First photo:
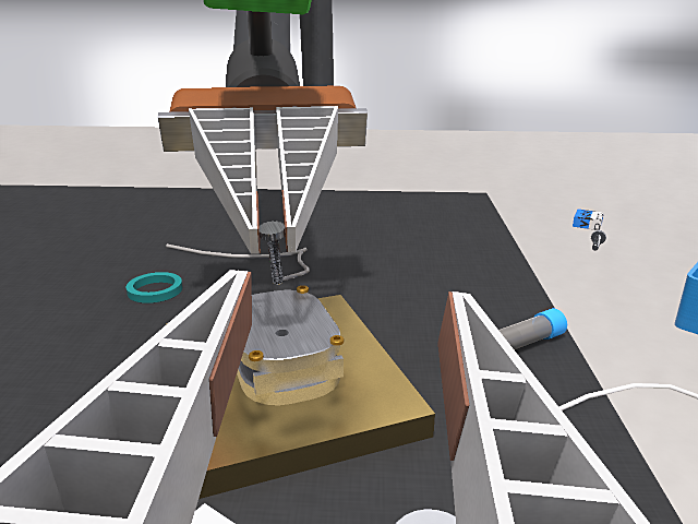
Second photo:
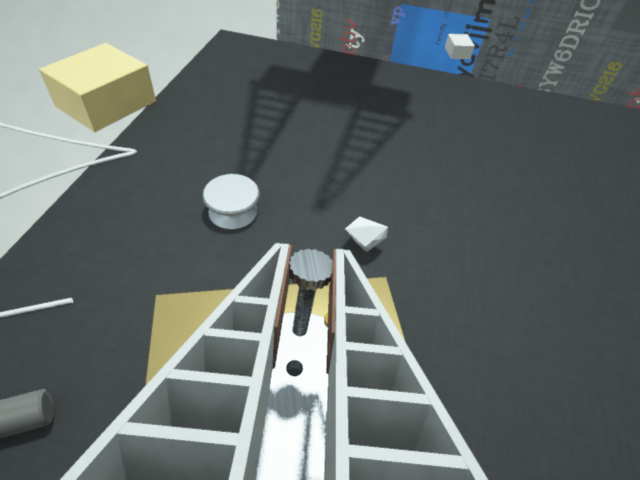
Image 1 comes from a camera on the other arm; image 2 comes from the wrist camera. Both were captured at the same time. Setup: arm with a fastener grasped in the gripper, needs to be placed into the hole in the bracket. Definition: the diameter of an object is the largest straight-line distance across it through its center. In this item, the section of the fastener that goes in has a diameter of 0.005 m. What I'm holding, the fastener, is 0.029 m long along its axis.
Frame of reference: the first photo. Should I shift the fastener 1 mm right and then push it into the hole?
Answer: No. Swing the fastener's tail end 3.3° right and 8.6° away from the camera, pivoting on its leading end. Then make that move, and guide it straight in.
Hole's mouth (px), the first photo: (282, 332)
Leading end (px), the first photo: (278, 281)
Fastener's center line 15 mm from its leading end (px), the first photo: (274, 254)
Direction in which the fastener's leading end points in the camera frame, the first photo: [0.03, 0.84, 0.54]
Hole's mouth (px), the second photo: (294, 368)
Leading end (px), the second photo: (299, 330)
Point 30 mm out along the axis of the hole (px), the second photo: (297, 326)
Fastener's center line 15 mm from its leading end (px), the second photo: (305, 298)
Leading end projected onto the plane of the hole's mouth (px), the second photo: (296, 368)
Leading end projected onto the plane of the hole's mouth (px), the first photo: (280, 332)
